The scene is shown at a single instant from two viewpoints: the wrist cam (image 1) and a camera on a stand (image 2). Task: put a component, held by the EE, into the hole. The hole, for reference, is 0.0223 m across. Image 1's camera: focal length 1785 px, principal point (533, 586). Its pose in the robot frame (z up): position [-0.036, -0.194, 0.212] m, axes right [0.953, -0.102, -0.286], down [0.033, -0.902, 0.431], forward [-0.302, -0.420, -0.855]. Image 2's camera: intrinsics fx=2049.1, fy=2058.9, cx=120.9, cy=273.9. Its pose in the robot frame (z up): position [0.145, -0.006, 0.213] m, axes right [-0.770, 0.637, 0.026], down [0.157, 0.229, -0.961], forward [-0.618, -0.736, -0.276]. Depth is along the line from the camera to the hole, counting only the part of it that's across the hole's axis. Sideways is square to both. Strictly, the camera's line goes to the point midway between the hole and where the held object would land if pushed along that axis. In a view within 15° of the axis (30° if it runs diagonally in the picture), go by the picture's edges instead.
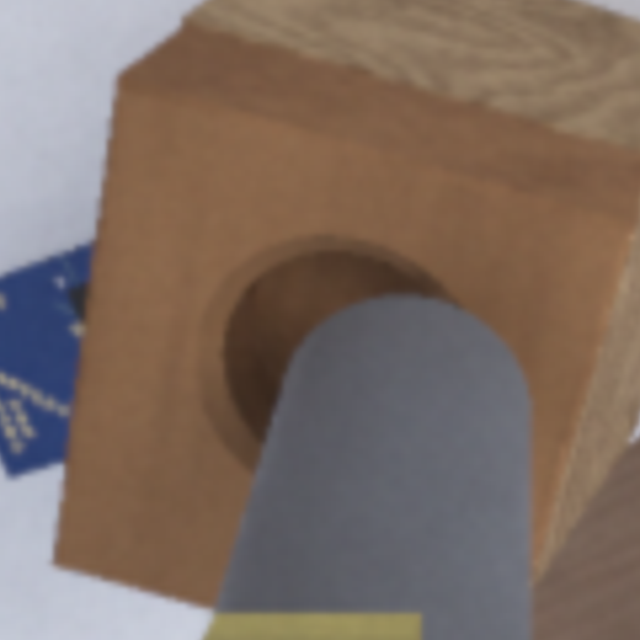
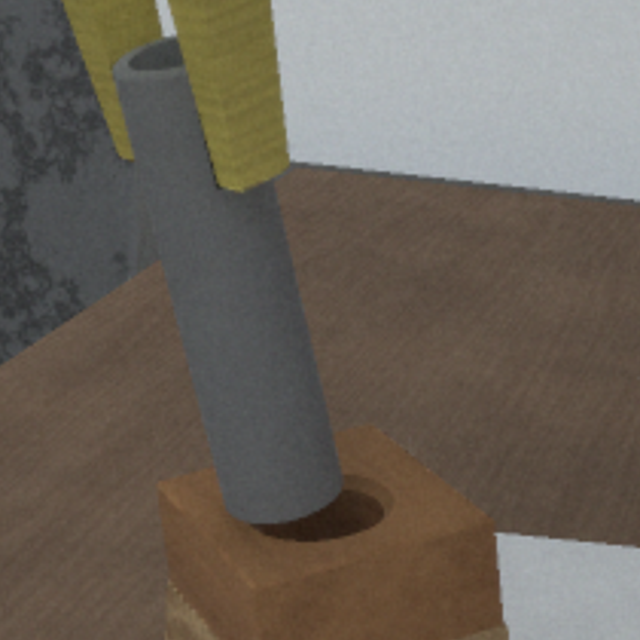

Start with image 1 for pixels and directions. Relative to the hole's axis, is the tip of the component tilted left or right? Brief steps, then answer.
Tip at (406, 413)
30 mm back along its center line: (380, 587)
If it were straight, that would be at (329, 584)
The difference has a component of 46.6 px right
At about 14.15 px/mm, that's 46.6 / 14.15 = 3.3 mm
Its rear end leans asin(3.3 / 30) = 6° that way, so its tip points left
Final answer: left
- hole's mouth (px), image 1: (339, 379)
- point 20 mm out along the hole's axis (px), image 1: (285, 477)
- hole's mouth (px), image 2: (320, 506)
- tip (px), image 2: (283, 490)
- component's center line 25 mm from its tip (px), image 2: (252, 365)
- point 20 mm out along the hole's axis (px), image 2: (307, 403)
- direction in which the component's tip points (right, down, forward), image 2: [0.24, 0.89, 0.38]
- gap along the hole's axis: 5.6 mm
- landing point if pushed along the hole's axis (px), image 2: (287, 519)
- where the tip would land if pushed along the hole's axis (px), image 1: (417, 387)
